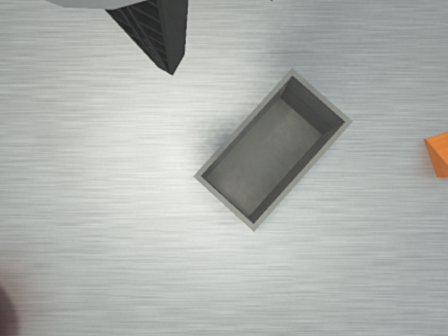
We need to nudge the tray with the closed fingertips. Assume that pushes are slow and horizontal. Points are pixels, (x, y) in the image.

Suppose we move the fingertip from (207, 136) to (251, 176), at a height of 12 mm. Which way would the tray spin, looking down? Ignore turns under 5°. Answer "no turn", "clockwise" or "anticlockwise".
anticlockwise
